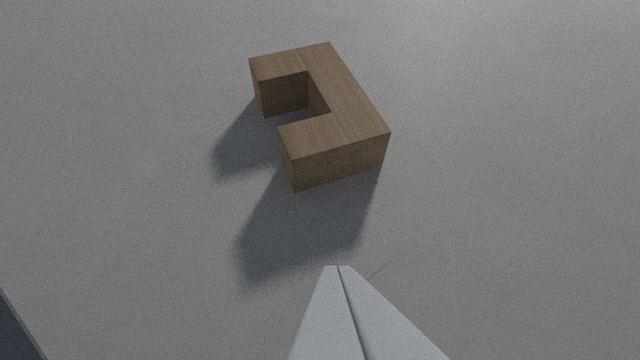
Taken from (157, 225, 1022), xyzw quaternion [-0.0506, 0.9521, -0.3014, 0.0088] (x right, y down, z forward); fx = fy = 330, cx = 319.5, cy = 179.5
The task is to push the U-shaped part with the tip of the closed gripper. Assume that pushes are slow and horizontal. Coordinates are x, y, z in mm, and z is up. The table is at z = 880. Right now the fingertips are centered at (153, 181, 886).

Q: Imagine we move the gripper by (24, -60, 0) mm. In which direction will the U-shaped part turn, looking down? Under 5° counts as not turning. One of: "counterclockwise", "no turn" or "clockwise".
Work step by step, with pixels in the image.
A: The push goes from (336, 283) to (299, 164).
In the image, it goes mostly up.
The center of mass is at (319, 109). Projected to the push's height, it's at (319, 119).
The push's line passes left of the center of mass.
Pushing up, left of the center of mass, turns it clockwise.
Answer: clockwise

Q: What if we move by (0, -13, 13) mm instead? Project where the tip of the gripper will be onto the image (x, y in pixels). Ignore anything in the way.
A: (340, 241)

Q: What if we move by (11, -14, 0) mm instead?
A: (313, 248)

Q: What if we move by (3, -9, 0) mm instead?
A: (331, 261)
